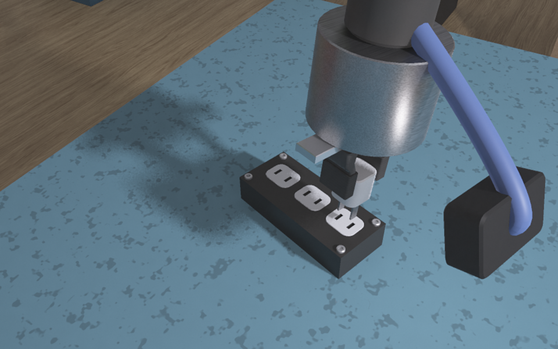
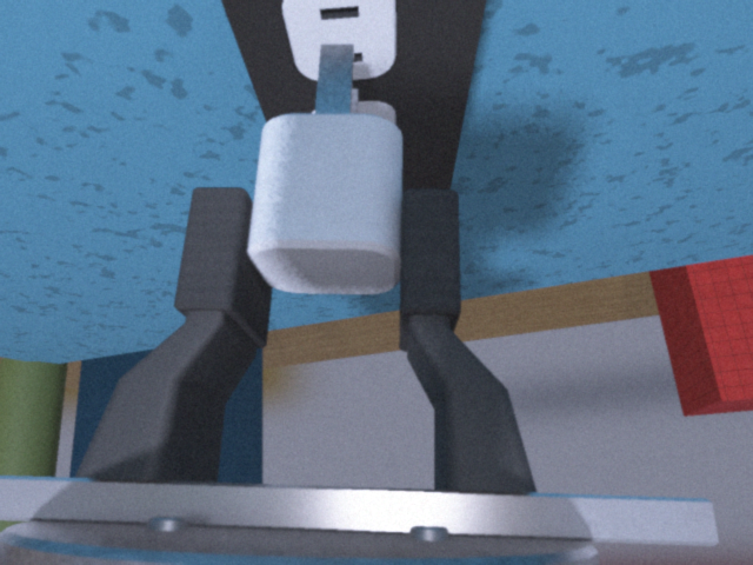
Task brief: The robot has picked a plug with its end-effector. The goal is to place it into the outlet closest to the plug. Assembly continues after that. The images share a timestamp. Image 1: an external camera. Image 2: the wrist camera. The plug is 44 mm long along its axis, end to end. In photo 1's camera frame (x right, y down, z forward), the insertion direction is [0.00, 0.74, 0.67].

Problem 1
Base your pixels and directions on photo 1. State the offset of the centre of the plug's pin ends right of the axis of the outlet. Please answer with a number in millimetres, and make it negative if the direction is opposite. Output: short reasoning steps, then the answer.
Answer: Tip at (346, 213), outlet at (344, 221)
Gap along the axis ≈ 8.2 mm
Pushed straight in, it lands at (345, 220)
Its miss has a component of 0.8 px right
Scale that way ≈ 1.29 px/mm
Offset = 0.8 / 1.29 = 0.6 mm
Final answer: 0.6
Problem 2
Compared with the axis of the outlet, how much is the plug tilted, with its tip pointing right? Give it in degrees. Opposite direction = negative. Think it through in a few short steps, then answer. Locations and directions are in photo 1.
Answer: Tip at (346, 213)
30 mm back along its center line: (353, 184)
If it were straight, that would be at (349, 185)
The difference has a component of 3.4 px right
At about 1.38 px/mm, that's 3.4 / 1.38 = 2.5 mm
Its rear end leans asin(2.5 / 30) = 5° that way, so its tip points left
Final answer: -5
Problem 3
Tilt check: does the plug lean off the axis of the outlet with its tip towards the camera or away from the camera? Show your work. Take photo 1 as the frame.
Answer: If it were straight, the plug would be seen about 44° from end-on
It's seen about 48° from end-on
Its rear end leans 48 - 44 = 4° away from the camera, so its tip points towards the camera
Final answer: towards
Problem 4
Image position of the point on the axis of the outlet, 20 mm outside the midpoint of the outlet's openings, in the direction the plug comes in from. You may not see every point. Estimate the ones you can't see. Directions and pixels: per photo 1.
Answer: (346, 203)
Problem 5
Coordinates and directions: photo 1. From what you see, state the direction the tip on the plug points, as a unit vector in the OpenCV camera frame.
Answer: [-0.09, 0.76, 0.64]
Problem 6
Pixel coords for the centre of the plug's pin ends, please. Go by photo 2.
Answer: (340, 69)
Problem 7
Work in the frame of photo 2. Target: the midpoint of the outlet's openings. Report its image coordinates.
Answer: (342, 36)
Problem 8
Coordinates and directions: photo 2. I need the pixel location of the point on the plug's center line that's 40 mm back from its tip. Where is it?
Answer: (328, 250)
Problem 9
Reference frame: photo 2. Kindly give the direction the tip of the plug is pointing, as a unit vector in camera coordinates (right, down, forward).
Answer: [0.03, -0.94, 0.35]
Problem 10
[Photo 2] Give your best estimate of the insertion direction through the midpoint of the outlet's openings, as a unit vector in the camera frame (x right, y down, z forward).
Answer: [-0.07, -0.94, 0.32]
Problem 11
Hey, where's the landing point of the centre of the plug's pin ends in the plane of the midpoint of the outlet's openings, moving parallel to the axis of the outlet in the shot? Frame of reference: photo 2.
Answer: (338, 36)
